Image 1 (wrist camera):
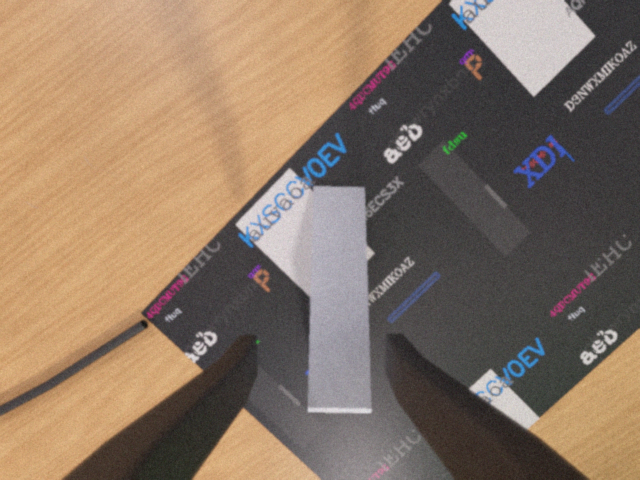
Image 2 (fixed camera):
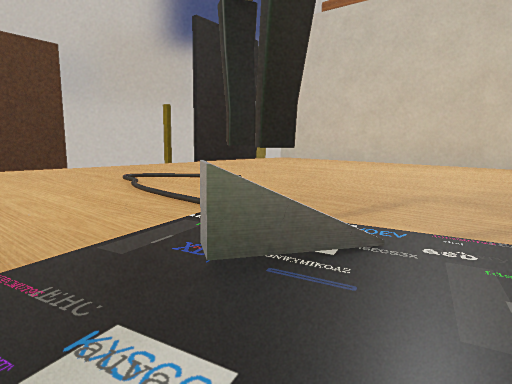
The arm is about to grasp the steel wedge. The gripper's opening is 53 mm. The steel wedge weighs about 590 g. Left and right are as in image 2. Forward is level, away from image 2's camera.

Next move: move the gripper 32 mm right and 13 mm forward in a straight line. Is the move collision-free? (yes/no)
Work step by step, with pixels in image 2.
Path of the gripper's tip: [255, 146] to [307, 147]
Height above the table: 56 mm to 56 mm
Nothing is in the way.
Answer: yes
